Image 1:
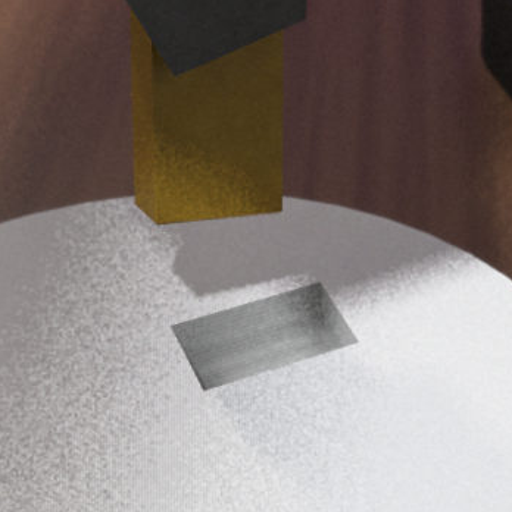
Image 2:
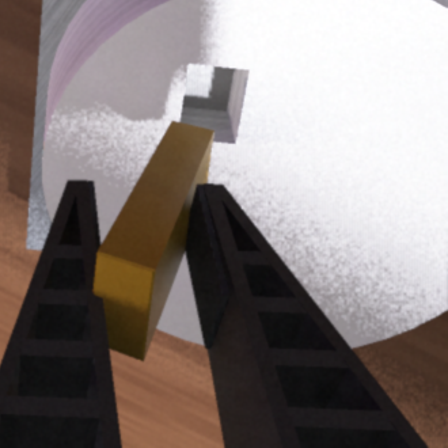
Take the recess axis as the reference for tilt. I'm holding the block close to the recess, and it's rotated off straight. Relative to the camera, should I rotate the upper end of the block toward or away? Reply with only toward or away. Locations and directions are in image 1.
toward
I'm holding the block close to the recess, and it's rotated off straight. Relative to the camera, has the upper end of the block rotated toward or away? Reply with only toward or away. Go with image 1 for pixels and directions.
away
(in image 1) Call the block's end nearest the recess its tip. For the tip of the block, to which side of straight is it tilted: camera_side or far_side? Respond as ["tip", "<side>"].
["tip", "camera_side"]
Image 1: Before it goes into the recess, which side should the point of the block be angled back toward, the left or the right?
It should be angled back toward the right.
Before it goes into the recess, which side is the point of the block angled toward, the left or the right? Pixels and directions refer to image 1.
It's angled toward the left.
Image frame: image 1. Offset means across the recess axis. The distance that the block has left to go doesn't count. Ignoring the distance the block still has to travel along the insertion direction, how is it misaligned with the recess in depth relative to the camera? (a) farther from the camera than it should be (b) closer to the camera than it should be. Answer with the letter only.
a
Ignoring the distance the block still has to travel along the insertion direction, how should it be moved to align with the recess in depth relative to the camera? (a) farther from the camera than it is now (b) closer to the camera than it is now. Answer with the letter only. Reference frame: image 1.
b
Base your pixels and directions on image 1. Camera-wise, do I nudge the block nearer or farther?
nearer
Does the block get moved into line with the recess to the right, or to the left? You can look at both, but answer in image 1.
right
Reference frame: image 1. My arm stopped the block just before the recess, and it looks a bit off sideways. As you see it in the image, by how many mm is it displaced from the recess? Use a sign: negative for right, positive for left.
+4.6 mm
